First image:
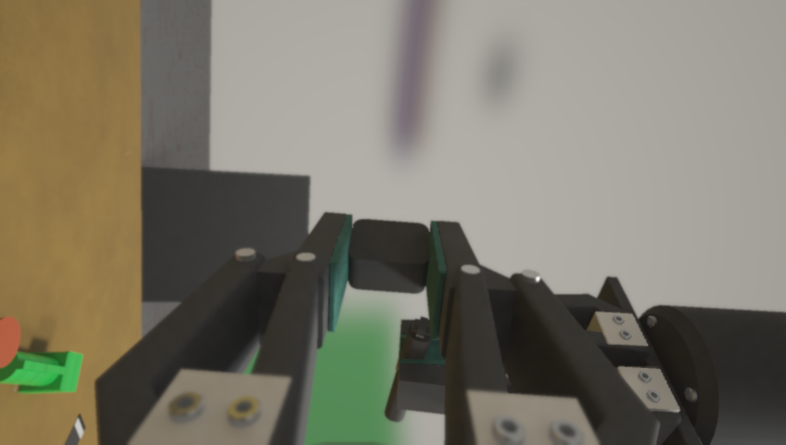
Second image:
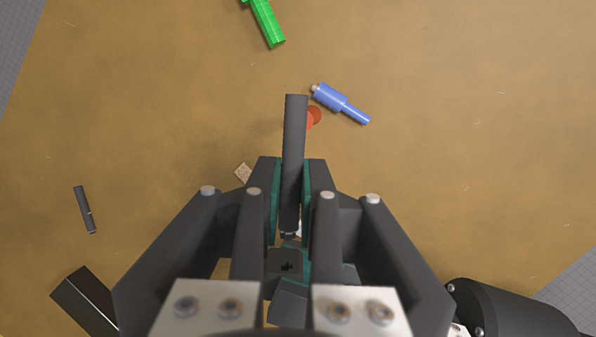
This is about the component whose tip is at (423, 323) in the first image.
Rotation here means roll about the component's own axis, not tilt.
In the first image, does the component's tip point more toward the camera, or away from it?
toward

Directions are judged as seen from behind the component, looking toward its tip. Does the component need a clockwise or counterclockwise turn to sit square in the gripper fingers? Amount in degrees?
clockwise, 10.2 degrees
